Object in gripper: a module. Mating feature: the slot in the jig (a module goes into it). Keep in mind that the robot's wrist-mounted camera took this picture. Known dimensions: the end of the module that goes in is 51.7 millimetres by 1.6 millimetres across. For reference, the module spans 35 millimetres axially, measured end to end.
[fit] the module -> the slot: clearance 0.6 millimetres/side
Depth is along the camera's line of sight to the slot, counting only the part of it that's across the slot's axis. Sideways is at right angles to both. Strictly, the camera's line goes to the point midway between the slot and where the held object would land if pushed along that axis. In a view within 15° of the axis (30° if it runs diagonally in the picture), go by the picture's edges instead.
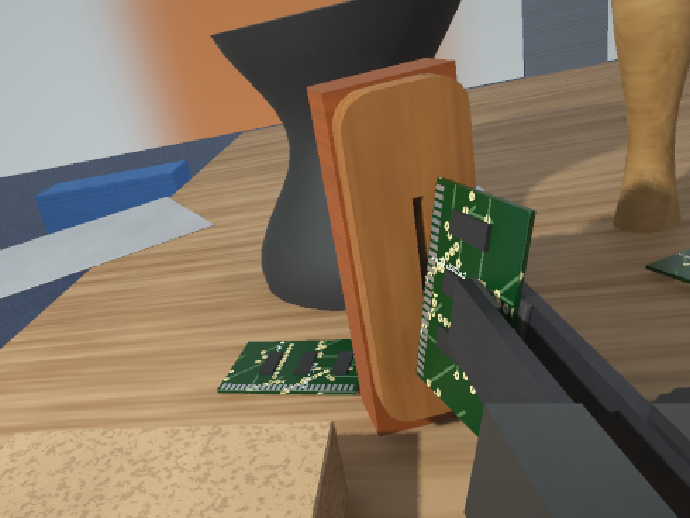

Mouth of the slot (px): [428, 296]
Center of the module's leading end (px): [428, 281]
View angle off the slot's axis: 31°
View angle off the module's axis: 34°
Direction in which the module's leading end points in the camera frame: [-0.22, -0.37, 0.90]
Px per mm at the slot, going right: 4.0
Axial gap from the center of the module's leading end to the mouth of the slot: 2 mm
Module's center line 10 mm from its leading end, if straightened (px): [443, 296]
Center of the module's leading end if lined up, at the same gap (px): [431, 299]
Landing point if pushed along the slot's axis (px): [425, 278]

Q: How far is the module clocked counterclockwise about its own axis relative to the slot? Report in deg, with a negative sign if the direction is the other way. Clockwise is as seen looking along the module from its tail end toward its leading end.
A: -13

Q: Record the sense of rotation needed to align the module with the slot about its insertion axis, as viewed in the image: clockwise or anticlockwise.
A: anticlockwise

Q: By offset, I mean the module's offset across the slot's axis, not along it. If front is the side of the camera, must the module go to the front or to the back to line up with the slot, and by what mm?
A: To the back, 5 mm.

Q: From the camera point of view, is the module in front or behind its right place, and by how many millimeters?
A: In front, 5 mm

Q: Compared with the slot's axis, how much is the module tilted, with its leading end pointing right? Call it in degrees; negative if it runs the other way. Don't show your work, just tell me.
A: -6

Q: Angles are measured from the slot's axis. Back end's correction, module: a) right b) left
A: b
